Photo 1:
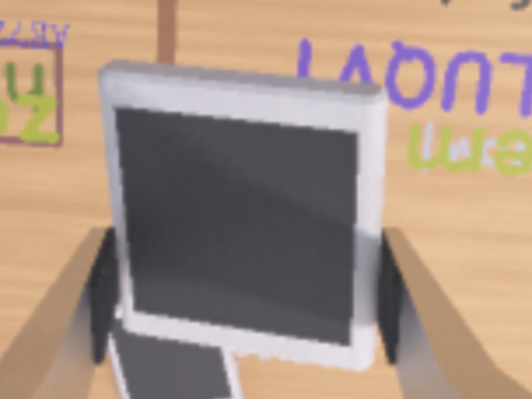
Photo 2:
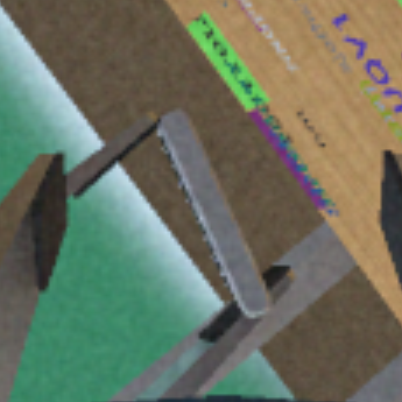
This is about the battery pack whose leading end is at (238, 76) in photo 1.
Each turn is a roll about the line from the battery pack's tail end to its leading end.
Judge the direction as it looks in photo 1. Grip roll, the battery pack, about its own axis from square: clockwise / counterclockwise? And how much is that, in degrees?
clockwise, 17°

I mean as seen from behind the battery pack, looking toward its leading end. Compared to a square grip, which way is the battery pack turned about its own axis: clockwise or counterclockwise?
counterclockwise

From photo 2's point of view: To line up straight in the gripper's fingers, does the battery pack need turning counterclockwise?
yes

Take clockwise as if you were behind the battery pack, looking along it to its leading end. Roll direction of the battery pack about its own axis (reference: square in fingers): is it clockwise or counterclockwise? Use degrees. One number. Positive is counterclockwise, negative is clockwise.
17
